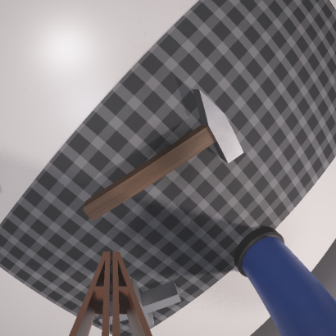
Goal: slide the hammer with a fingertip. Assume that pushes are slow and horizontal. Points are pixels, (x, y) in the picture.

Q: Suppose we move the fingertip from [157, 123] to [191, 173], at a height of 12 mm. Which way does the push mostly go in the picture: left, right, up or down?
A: down

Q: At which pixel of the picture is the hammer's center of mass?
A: [211, 134]

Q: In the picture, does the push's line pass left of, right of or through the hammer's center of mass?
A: Left of it

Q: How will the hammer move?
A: It slides, and turns counterclockwise by about 40° (seen from above).
